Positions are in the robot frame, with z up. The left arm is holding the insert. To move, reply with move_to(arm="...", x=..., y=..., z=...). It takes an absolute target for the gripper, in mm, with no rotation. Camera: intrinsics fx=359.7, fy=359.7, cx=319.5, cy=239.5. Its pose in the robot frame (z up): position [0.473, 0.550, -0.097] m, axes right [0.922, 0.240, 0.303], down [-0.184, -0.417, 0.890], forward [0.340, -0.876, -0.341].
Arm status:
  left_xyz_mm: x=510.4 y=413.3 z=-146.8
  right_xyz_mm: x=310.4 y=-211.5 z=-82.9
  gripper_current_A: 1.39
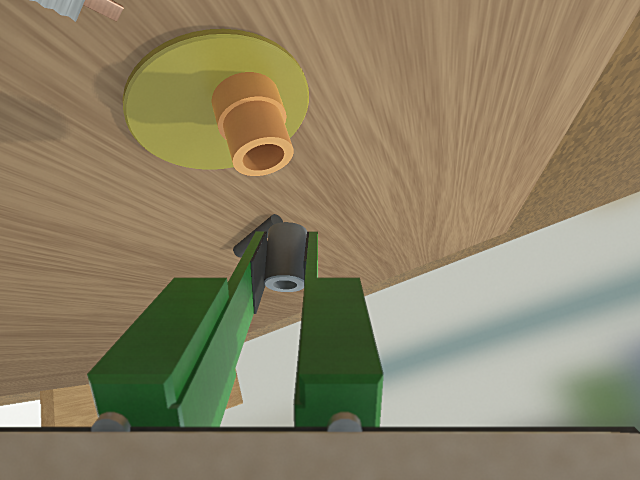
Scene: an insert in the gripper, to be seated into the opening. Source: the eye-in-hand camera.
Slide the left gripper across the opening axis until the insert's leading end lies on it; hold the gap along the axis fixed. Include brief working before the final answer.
Now at x=510.4 y=413.3 z=-146.8
Move by x=-5.1 y=15.4 z=0.0
x: 510.4 - 5.1 = 505.3
y: 413.3 + 15.4 = 428.7
z: -146.8 + 0.0 = -146.8
=> move_to(arm="left", x=505.3, y=428.7, z=-146.8)
